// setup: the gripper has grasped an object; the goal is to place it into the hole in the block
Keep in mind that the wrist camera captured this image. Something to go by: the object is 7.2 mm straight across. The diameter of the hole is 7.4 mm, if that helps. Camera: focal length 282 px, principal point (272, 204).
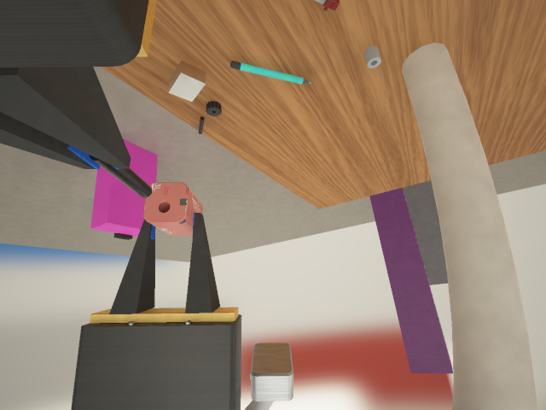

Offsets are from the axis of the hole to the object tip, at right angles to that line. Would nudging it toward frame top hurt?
No

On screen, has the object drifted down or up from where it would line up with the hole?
Down

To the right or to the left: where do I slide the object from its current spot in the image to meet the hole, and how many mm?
To the left, 2.2 mm

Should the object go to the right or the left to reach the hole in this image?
The left
